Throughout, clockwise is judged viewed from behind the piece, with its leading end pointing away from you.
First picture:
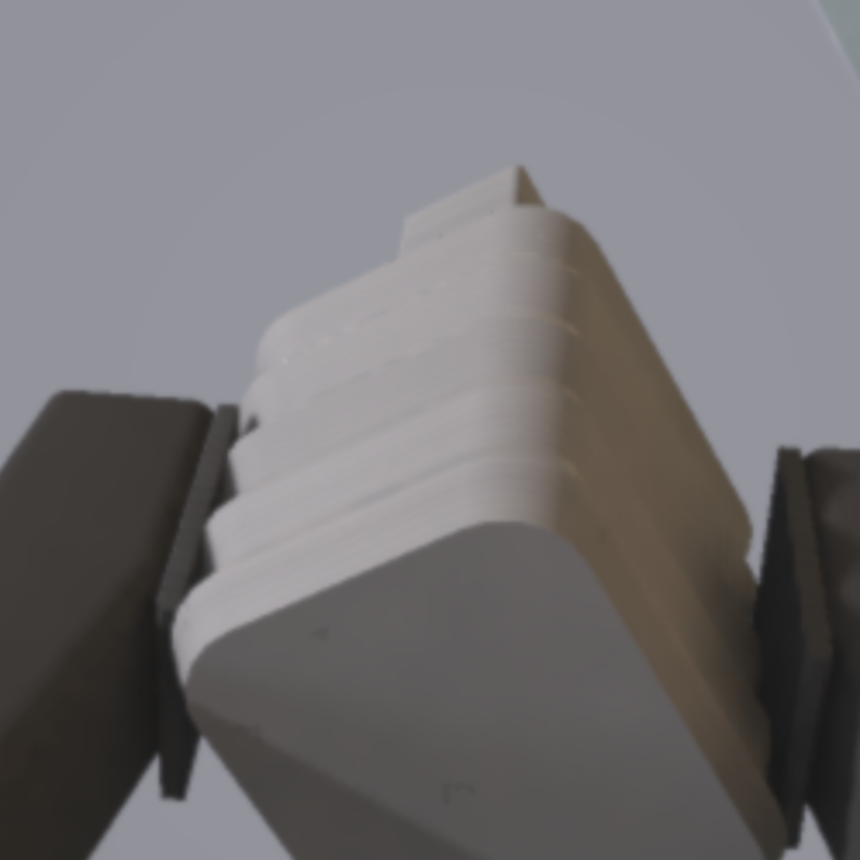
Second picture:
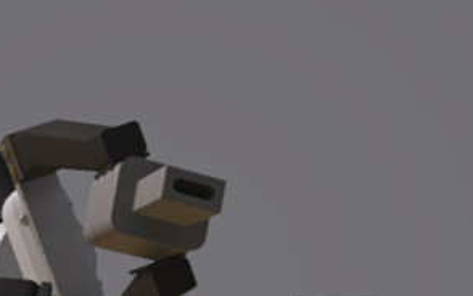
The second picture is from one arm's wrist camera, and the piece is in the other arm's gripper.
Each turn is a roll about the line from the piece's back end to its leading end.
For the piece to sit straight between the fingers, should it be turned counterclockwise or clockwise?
Clockwise
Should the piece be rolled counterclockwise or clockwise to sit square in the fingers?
Clockwise
